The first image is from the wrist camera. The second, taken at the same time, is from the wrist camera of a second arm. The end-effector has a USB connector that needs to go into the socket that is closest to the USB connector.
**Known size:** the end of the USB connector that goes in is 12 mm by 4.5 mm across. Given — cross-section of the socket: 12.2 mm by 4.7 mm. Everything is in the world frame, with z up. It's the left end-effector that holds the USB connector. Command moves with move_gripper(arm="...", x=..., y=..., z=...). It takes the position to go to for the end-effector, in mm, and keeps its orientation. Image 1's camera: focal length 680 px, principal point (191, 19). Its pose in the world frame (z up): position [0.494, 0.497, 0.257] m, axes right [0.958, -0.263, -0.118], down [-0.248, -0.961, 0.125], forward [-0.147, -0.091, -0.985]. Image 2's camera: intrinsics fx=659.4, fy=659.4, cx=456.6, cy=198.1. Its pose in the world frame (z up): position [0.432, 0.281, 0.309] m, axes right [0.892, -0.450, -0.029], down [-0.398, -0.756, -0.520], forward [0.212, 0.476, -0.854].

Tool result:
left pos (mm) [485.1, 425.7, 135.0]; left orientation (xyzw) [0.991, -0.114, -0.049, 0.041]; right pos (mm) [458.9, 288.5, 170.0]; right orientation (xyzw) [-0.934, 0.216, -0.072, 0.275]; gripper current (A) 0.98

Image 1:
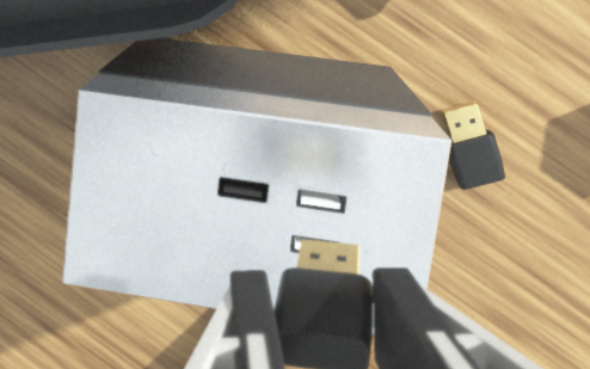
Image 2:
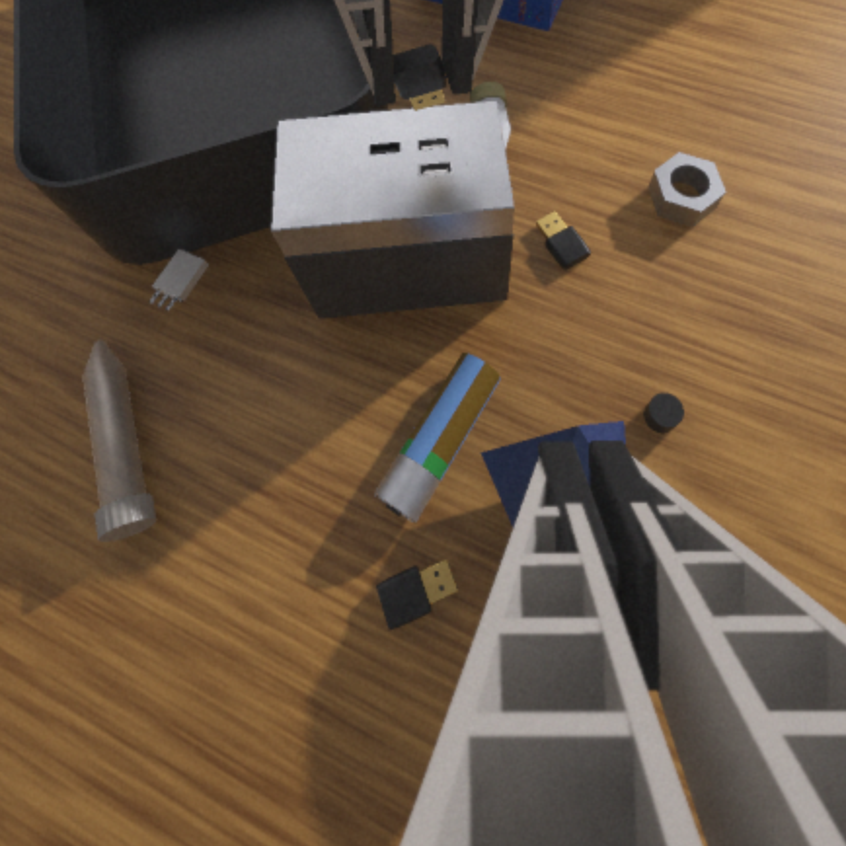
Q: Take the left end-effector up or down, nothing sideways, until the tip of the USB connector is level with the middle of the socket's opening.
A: move_gripper(arm="left", x=485.1, y=425.7, z=108.5)
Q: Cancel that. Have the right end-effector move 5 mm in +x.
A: move_gripper(arm="right", x=463.9, y=288.5, z=170.0)
